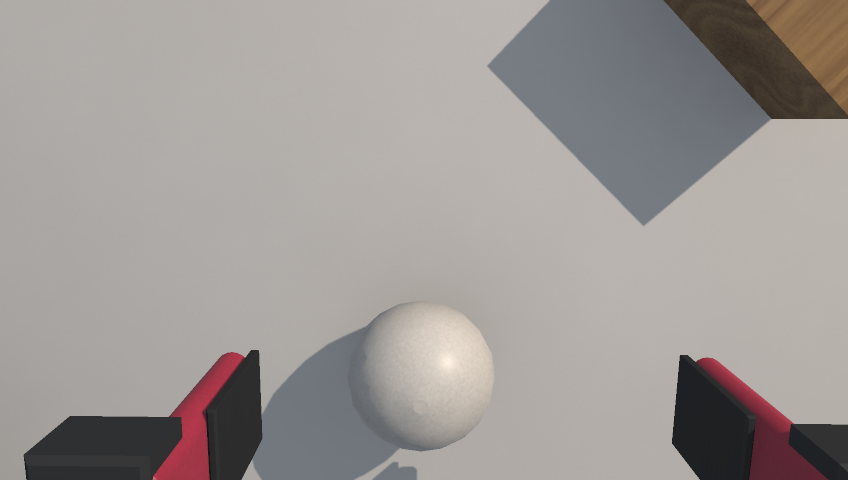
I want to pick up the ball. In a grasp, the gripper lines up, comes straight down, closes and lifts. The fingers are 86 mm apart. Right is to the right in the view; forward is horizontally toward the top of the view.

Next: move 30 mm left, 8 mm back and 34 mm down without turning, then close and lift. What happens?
It's held firmly, and lifts cleanly.

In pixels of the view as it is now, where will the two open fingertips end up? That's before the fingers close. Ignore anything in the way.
(179, 366) and (506, 370)

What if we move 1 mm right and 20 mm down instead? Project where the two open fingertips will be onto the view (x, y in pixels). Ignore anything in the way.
(285, 359) and (645, 363)

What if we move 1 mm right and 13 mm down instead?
(278, 370) and (655, 374)

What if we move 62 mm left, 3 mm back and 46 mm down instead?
(81, 334) and (388, 337)

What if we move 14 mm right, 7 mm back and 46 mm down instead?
(352, 348) and (658, 351)

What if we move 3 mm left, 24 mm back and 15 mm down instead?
(266, 462) and (629, 466)
